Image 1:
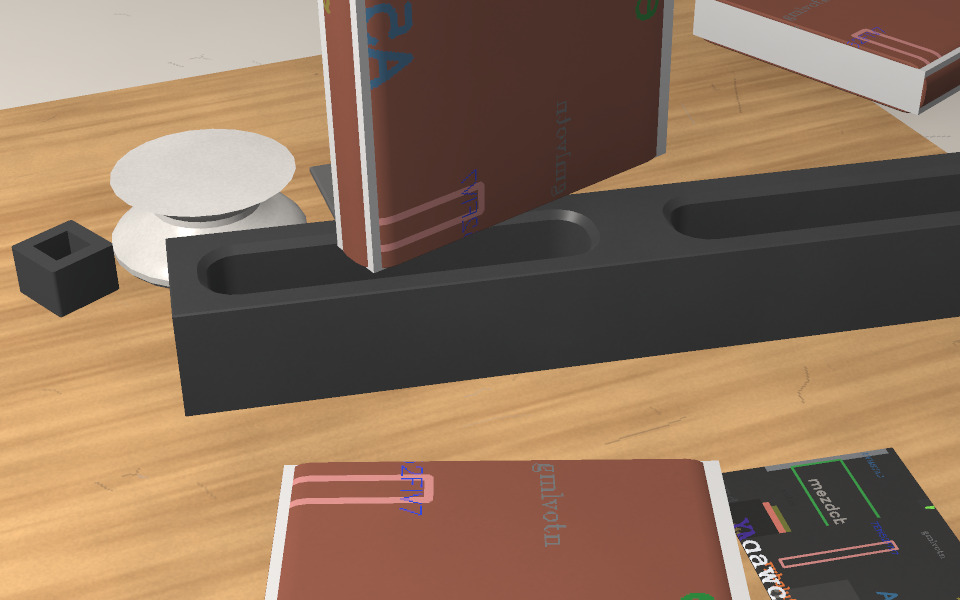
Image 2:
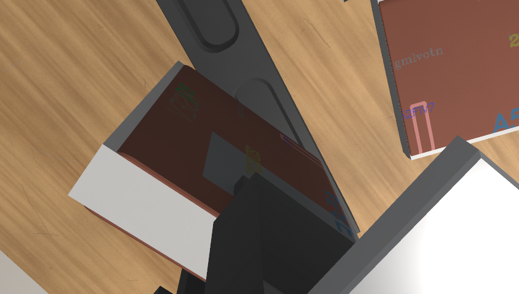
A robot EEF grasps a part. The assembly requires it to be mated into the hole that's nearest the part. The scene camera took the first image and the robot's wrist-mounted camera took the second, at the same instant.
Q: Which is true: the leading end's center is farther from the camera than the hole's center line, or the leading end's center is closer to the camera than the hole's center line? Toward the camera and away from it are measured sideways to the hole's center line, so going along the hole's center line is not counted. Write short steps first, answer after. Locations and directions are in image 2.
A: Image 2: leading end at (246, 127), hole at (287, 162)
Image 1: leading end at (507, 198), hole at (401, 250)
Let g be the gap along the axis, d the offset away from image 2's camera, and s the offset to the right in image 2
s ≈ -17.8 mm
In image 2 it looks -20.3 mm out along the axis: 0.34 g + 0.93 d + 0.1 s = -20.3
In image 1 it looks 11.3 mm out along the axis: 0.85 g + 0.11 d - 0.51 s = 11.3
Solving: g = 5.4 mm, d = -21.9 mm
Answer: closer
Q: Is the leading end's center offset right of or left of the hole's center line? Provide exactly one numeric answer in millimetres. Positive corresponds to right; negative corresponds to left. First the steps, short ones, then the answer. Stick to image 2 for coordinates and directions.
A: Leading end at (246, 127), hole at (287, 162)
Gap along the axis ≈ 5.5 mm
Pushed straight in, it lands at (246, 124)
Its miss has a component of 36.2 px left
Scale that way ≈ 2.04 px/mm
Offset = 36.2 / 2.04 = 17.7 mm
Answer: -17.7
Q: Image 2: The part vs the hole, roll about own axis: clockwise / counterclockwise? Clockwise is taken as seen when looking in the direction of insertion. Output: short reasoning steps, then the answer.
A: Across its leading end, its midline runs from (170, 73) to (317, 177)
Matched to the hole, that would run from (200, 46) to (288, 201)
So it's rolled about 25° counterclockwise
Answer: counterclockwise
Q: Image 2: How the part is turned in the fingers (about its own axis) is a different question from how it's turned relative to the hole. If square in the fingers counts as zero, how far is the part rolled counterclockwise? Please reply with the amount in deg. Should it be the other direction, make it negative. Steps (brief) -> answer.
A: Across its leading end, its midline runs from (170, 73) to (317, 177)
Square in the fingers, that would run from (171, 71) to (315, 179)
So it's rolled about 2° counterclockwise
Answer: 2
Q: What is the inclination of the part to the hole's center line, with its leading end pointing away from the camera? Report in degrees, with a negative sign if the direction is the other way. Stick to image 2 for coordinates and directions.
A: -1
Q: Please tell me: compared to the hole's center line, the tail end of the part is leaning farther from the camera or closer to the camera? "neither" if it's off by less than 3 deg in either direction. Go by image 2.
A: neither
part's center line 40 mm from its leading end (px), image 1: (506, 39)
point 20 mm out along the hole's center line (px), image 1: (398, 172)
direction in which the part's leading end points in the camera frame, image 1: [0.02, 0.83, 0.55]
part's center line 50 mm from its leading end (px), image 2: (247, 165)
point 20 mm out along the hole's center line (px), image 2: (291, 177)
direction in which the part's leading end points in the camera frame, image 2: [-0.03, -0.32, 0.95]
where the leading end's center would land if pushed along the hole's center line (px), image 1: (507, 218)
